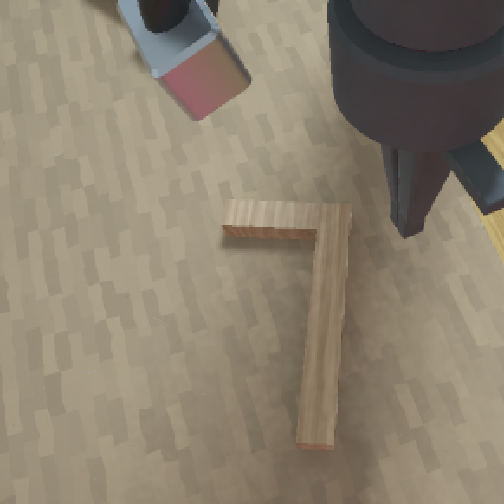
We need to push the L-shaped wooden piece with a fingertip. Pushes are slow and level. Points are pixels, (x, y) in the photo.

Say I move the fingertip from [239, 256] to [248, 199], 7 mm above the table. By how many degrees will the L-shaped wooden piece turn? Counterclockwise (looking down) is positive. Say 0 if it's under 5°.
-16
